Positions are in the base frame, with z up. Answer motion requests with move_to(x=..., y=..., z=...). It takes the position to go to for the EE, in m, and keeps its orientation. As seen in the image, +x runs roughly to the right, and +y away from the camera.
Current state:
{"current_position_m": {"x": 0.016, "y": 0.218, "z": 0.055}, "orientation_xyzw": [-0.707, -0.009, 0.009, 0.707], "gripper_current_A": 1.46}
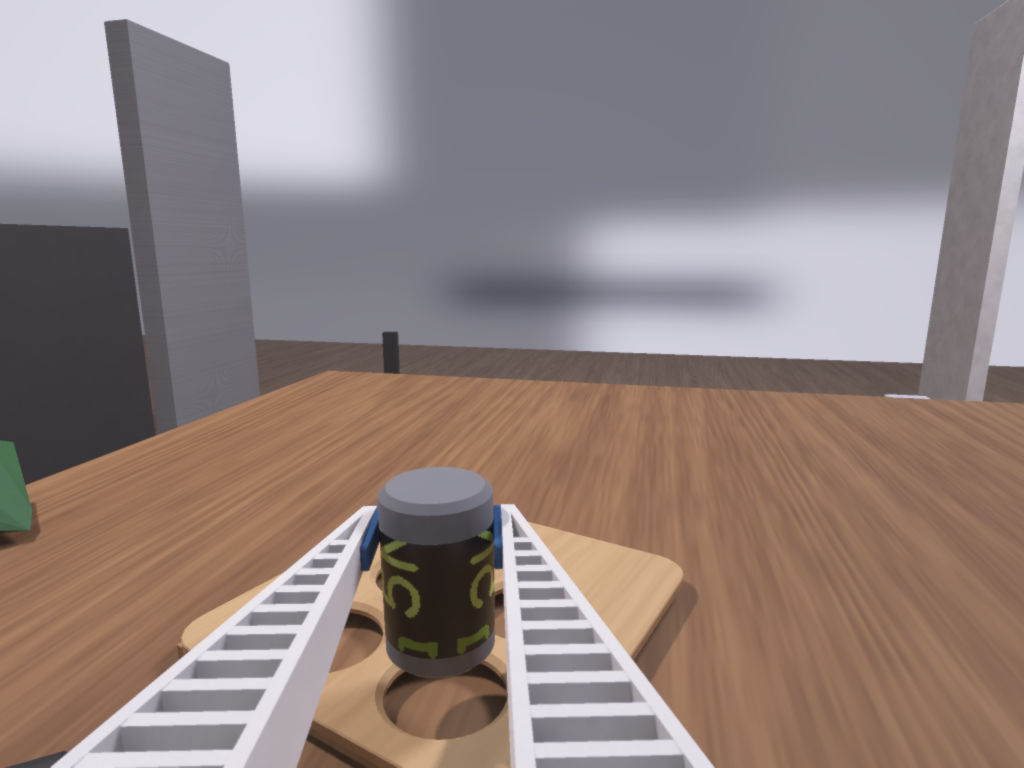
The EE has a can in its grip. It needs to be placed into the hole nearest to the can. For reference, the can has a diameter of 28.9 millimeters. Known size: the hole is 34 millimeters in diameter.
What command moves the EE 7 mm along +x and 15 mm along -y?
move_to(x=0.023, y=0.203, z=0.055)
